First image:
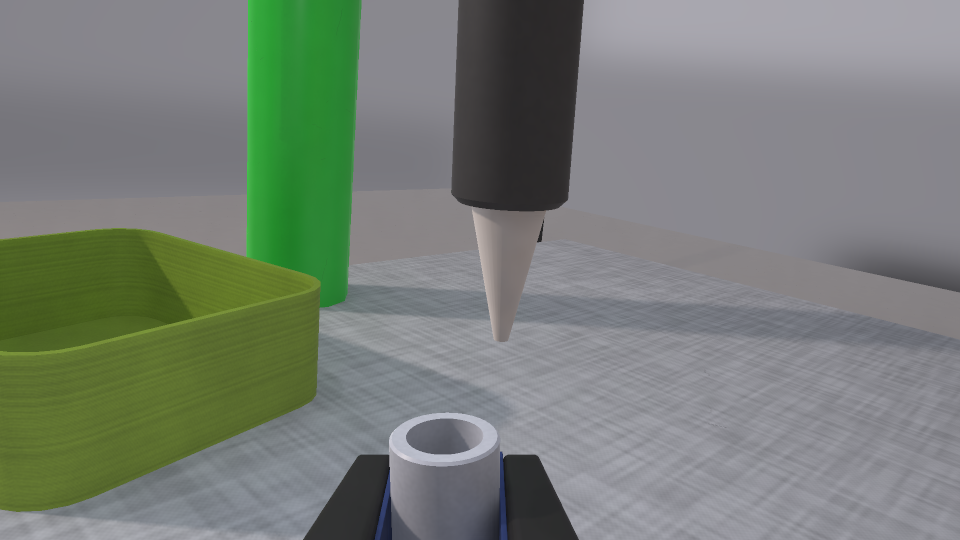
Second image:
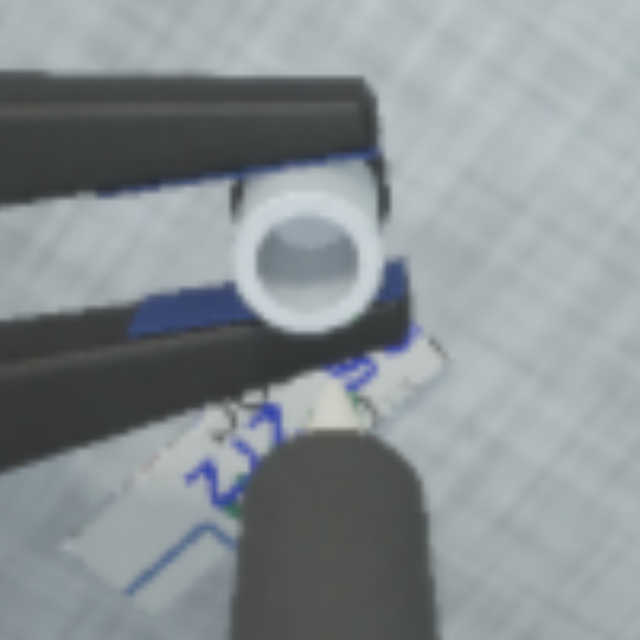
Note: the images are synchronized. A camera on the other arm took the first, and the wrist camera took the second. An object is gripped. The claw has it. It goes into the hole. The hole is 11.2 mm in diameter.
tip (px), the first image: (501, 339)
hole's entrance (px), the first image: (444, 435)
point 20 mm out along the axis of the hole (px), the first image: (443, 302)
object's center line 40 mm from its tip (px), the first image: (518, 42)
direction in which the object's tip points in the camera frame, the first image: [-0.05, 0.97, 0.24]
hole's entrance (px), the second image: (307, 263)
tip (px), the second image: (334, 390)
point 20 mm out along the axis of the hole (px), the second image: (303, 343)
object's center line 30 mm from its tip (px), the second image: (333, 578)
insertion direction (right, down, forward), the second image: [0.00, -0.24, 0.97]
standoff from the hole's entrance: 14 mm
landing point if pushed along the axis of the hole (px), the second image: (333, 331)
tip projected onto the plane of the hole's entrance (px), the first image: (500, 431)

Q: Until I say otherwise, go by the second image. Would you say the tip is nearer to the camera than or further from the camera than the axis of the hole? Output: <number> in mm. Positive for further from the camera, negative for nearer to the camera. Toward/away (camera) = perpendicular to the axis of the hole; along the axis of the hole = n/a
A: 8

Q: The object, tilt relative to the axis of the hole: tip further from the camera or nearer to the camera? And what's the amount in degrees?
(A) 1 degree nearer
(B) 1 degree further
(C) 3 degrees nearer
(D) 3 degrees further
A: C

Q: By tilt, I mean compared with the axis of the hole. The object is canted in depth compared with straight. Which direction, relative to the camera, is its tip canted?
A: Toward the camera
